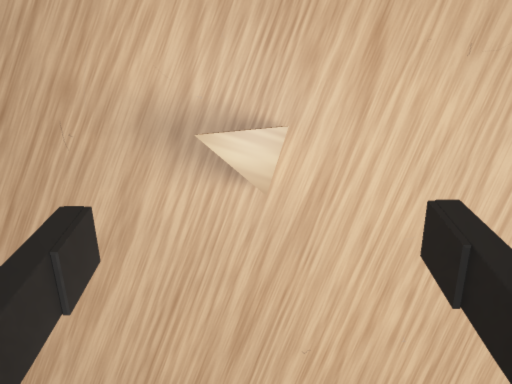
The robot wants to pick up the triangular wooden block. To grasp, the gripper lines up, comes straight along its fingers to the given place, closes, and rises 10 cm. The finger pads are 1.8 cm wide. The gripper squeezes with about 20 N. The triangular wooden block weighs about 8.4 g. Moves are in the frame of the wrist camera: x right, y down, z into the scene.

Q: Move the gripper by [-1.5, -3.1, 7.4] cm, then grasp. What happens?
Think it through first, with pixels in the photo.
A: Open fingertips: [118, 149] and [332, 145]
Their height above the table: 1.0 cm
Way in: clear.
The fingers overlap it by 1.8 cm from their tips.
Width at the pads: 3.7 cm
Once gripped, the pads press on it about 5° from head-on.
Weight: about 8.4 g
Center of mass: [250, 150]
The pads can hold that.
Answer: It's held firmly, and lifts cleanly.

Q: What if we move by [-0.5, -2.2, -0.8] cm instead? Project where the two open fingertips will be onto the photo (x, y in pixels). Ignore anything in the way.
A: [69, 158] and [414, 152]

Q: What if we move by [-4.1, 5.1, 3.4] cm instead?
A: [14, 366] and [277, 362]

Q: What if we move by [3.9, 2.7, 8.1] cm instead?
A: [240, 277] and [447, 273]
